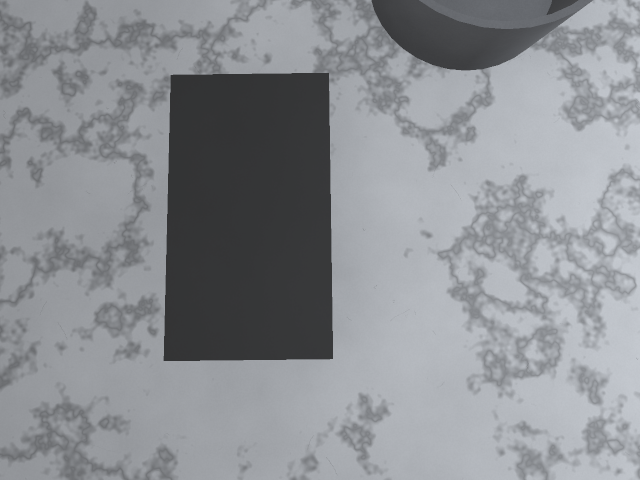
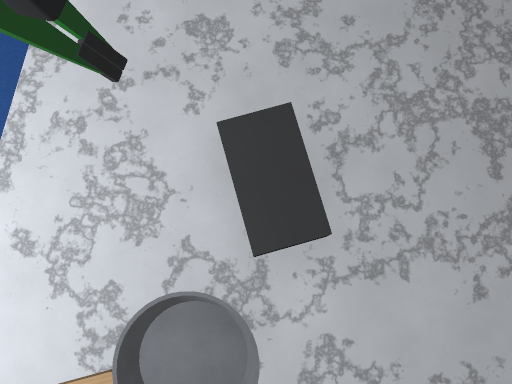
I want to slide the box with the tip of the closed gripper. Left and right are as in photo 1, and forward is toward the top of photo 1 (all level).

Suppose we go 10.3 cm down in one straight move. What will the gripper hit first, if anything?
Nothing
